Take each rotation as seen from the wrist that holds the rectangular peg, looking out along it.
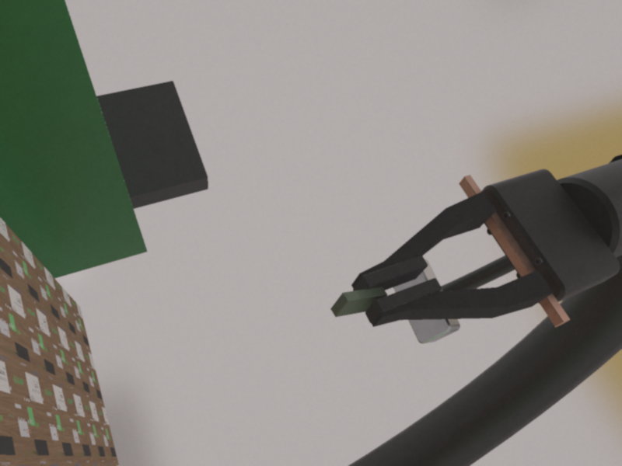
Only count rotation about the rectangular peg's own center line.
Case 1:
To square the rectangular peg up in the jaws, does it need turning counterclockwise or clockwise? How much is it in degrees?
Counterclockwise, 10 degrees

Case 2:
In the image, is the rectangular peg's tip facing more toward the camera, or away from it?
Toward
